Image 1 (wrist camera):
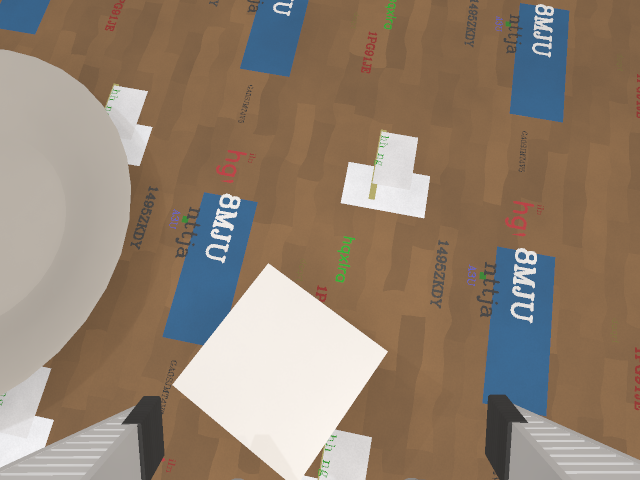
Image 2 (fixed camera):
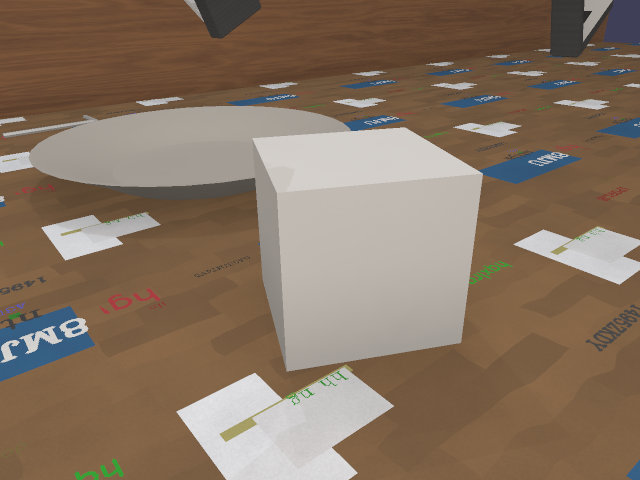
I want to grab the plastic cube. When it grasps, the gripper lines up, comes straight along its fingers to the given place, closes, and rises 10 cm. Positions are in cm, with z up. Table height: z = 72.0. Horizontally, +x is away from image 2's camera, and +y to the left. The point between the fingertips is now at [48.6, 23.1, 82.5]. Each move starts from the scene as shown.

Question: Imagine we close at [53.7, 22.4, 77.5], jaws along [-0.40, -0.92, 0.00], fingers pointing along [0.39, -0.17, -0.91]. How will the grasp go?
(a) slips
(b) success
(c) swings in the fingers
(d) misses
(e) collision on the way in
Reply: a

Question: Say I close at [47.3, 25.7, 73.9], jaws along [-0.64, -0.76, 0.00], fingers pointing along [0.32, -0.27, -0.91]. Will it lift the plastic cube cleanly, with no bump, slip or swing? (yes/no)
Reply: no

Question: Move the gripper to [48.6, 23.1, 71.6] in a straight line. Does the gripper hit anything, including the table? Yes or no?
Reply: Yes

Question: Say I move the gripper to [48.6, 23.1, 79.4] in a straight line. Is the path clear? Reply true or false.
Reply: true

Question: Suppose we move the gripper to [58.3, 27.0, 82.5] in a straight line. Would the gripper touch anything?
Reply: No.

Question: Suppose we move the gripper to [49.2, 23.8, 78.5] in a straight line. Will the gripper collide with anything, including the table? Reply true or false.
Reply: false
